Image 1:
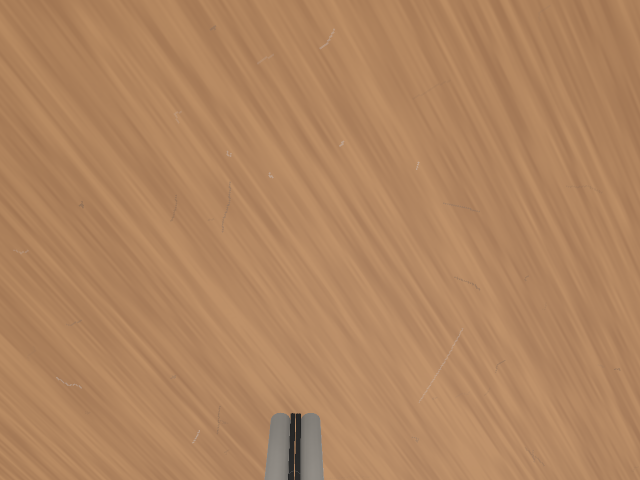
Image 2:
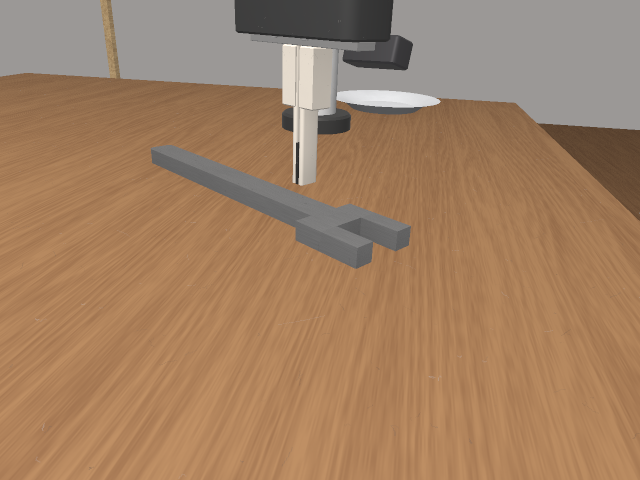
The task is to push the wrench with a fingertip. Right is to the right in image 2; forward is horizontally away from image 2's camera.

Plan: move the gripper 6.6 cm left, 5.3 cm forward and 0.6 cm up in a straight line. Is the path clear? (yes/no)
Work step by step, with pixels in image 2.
Path of the gripper's tip: (304, 182) to (234, 156)
Height above the table: 0.8 cm to 1.4 cm
Nothing is in the way.
Answer: yes
